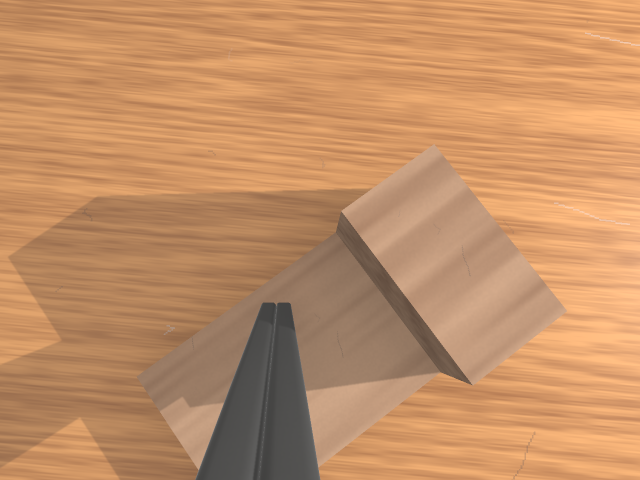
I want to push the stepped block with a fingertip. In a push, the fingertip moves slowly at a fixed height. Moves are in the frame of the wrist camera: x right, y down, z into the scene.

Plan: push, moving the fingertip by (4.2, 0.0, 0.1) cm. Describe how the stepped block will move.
It slides along with almost no turn.
